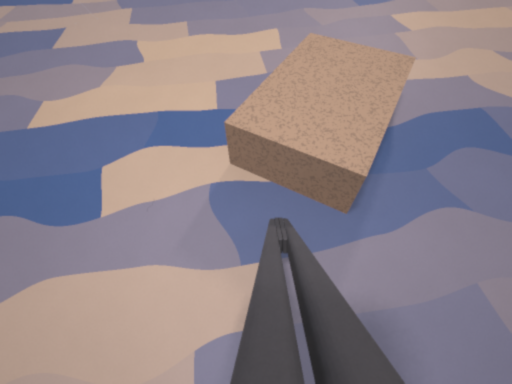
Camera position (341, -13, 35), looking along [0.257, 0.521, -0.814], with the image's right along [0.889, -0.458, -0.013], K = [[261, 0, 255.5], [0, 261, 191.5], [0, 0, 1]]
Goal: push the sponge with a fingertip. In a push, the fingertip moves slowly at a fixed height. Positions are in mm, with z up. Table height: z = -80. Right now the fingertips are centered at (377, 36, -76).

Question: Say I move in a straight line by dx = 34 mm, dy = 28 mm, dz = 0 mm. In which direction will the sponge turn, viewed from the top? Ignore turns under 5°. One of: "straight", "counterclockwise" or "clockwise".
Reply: straight

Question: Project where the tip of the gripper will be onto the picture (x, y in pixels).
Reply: (305, 161)

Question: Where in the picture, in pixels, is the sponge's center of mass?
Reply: (325, 108)

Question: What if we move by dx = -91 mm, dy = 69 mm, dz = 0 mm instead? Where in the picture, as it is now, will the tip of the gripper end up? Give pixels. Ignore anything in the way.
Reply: (63, 192)

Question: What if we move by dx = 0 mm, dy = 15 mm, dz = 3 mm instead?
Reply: (264, 197)
